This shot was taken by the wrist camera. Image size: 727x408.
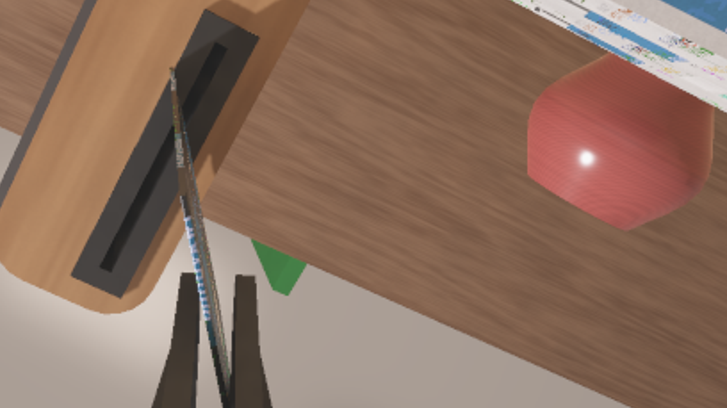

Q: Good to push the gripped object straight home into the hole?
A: Not yet. Roll the gripped object 38° clockwise, as seen from its back end. Move the gripped object 7.0 mm left and 6.4 mm toward the camera. Then slide it straight in.
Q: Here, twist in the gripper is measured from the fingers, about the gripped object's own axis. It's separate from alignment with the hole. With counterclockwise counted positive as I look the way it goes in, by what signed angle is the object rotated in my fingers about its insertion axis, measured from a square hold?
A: 12°
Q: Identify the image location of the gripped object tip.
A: (195, 188)
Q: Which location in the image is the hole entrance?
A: (160, 162)
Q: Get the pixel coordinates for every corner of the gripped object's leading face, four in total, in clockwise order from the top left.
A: (170, 73), (175, 72), (217, 293), (213, 294)
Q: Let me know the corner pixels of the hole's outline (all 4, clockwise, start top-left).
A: (215, 41), (228, 48), (111, 272), (98, 267)
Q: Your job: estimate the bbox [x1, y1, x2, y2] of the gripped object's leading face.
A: [170, 72, 217, 294]
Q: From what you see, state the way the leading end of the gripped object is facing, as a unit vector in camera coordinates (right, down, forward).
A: [-0.02, -0.35, 0.94]
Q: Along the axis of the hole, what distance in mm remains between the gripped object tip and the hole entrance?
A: 0.1 mm
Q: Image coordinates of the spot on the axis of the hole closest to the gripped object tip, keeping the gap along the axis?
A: (160, 162)
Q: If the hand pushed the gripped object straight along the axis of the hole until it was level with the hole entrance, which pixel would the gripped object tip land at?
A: (195, 188)
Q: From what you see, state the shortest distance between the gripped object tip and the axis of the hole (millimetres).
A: 9.5 mm
